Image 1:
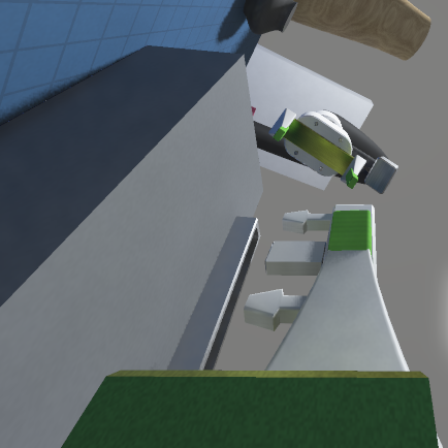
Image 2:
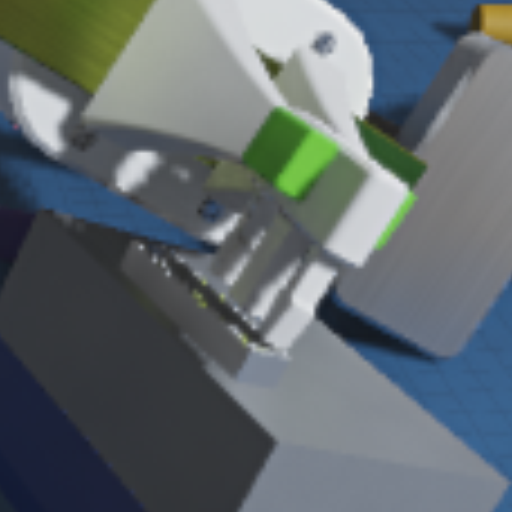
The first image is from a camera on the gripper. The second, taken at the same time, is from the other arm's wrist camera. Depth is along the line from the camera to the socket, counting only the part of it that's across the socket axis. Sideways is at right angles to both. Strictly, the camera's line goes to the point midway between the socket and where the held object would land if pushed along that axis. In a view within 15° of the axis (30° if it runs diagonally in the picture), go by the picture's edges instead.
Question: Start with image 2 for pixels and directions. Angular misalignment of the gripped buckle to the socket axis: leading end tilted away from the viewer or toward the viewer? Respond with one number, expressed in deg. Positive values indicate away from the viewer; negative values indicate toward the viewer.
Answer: -4
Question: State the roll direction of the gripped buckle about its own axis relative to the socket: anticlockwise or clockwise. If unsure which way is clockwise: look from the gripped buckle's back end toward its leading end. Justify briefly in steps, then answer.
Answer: Across its leading end, its midline runs from (233, 301) to (256, 313)
Matched to the socket, that would run from (235, 303) to (254, 311)
So it's rolled about 18° clockwise
Answer: clockwise
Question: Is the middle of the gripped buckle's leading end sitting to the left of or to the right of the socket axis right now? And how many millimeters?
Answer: 6.5 mm right
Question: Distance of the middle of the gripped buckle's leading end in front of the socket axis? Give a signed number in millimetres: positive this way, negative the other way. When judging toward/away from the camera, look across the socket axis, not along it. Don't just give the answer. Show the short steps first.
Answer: Image 2: leading end at (244, 307), socket at (209, 295)
Image 1: leading end at (269, 257), socket at (229, 310)
Let g be the gap along the axis, d the offset away from image 2's camera, and s the offset to the right in image 2
s ≈ 6.5 mm
In image 2 it looks 0.9 mm out along the axis: 0.97 g + 0.25 d = 0.9
In image 1 it looks -12.5 mm across the axis (down is positive): 0.49 d - 0.87 s = -12.5
Solving: g = 4.5 mm, d = -14.0 mm
Answer: 14.0
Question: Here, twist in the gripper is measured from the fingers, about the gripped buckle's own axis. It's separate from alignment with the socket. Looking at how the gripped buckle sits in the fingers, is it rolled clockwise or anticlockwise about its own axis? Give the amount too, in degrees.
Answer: 13° clockwise
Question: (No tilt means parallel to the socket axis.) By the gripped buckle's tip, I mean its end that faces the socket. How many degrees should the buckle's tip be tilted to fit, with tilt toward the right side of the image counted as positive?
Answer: 4°
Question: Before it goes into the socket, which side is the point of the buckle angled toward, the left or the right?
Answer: It's angled toward the left.
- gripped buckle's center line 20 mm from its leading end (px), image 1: (334, 258)
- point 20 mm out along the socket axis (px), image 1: (310, 315)
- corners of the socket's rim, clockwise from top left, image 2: (143, 244), (169, 251), (280, 351), (253, 345)
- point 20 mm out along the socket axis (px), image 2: (259, 198)
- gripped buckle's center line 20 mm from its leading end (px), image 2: (307, 207)
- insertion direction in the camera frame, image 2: [-0.43, 0.85, 0.31]
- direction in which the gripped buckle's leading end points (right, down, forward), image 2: [-0.51, 0.83, 0.24]
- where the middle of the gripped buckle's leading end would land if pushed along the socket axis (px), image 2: (232, 330)
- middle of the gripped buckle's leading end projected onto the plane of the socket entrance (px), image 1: (253, 256)
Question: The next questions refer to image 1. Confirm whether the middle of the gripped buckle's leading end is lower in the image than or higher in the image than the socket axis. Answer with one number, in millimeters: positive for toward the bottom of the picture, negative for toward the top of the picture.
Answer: -11.9
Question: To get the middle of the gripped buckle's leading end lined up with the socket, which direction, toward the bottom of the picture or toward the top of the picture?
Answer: down
